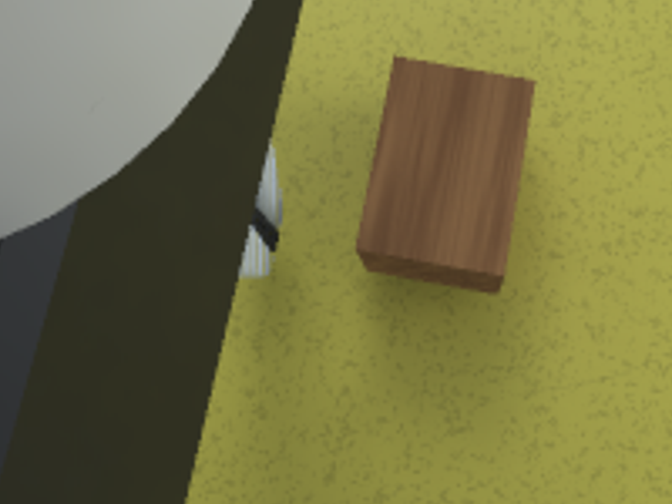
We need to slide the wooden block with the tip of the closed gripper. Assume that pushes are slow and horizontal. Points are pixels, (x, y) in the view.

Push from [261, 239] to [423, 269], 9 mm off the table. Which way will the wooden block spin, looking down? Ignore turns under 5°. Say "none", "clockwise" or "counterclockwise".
counterclockwise
